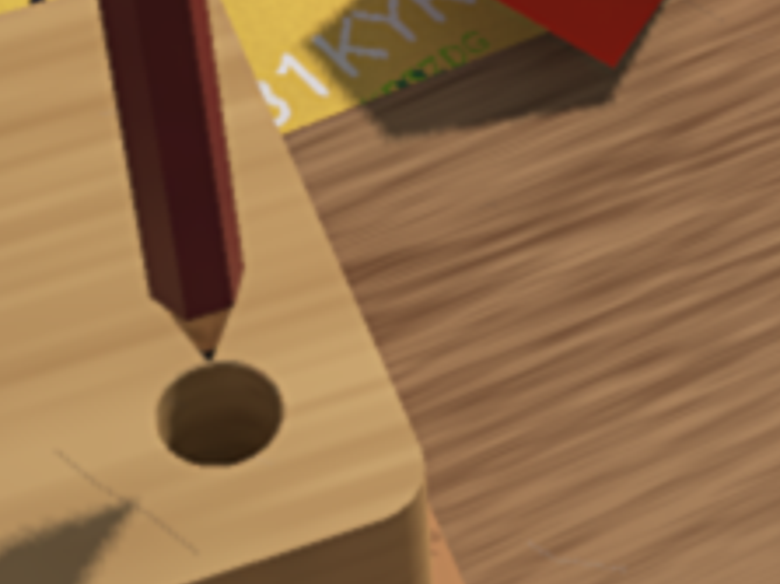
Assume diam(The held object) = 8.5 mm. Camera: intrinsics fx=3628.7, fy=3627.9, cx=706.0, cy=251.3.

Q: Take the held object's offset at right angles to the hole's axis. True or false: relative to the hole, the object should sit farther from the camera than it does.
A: True
